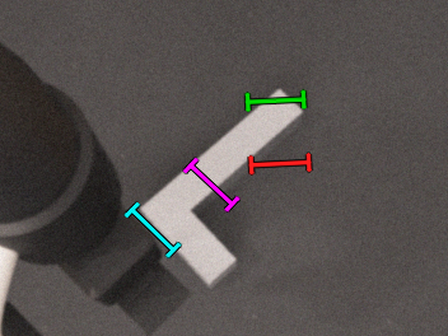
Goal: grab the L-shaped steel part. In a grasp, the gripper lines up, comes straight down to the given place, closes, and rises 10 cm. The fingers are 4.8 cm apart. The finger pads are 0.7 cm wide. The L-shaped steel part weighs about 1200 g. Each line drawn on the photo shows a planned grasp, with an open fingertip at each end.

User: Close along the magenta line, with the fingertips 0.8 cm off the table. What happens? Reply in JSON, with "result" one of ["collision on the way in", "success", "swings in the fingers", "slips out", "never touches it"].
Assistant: {"result": "success"}
